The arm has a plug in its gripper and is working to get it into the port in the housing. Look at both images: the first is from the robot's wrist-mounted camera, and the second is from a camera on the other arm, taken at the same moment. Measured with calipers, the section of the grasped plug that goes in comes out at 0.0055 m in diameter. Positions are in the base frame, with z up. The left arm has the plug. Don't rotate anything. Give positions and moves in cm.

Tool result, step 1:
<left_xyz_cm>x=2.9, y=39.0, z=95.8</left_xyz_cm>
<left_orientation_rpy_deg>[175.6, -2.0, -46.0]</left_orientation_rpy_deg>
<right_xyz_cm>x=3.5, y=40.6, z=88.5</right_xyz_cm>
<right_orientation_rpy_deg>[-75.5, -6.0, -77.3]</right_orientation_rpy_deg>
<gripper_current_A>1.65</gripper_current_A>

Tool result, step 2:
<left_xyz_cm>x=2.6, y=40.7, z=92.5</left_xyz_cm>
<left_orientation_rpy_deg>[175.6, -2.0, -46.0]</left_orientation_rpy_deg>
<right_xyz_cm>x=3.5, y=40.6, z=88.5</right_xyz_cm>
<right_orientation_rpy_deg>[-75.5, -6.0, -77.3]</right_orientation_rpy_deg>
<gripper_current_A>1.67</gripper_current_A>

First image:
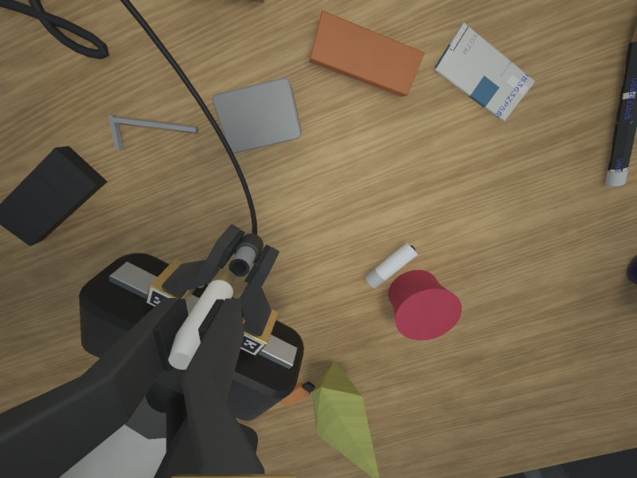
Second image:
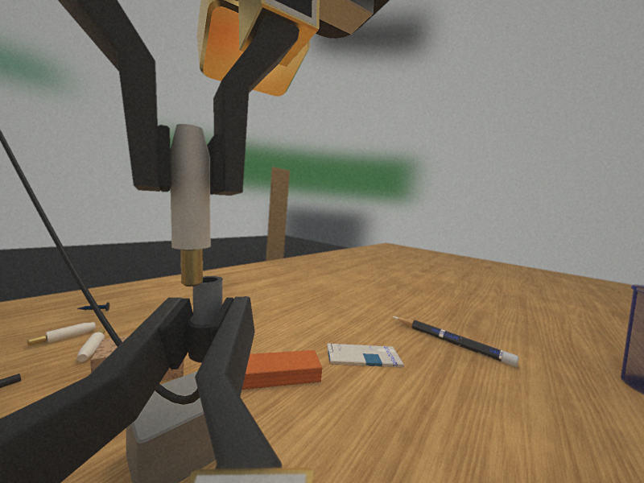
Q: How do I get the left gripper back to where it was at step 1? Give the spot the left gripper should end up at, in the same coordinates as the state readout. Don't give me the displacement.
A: x=2.9, y=39.0, z=95.8
